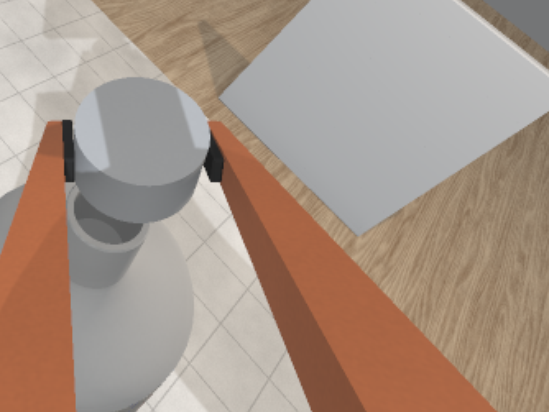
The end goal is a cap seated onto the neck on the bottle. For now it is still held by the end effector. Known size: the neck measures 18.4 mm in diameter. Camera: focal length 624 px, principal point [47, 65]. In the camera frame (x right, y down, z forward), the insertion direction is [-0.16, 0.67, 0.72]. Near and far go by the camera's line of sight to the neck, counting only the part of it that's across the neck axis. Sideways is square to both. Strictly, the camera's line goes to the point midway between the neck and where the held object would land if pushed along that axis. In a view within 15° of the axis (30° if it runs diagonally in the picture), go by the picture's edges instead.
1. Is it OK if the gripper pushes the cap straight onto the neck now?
Not yet. Tilt the cap's rear end 8 degrees right and 4 degrees away from the camera, pivoting on its leading end. Move the cap 1 mm left and 2 mm towards the camera. Then slide it straight on.

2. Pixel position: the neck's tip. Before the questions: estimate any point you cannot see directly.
[109, 211]

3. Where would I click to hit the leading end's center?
[134, 167]

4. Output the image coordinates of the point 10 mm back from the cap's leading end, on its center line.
[139, 137]

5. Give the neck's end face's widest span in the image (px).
89 px

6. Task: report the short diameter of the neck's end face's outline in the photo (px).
74 px

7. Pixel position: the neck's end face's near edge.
[92, 246]

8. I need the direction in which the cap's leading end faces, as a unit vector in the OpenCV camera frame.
[0.00, 0.68, 0.74]

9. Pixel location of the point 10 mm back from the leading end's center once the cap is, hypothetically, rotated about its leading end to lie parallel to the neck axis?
[148, 137]

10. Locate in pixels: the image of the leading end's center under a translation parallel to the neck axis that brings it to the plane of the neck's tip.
[117, 204]

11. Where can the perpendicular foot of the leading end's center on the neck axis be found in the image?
[125, 174]
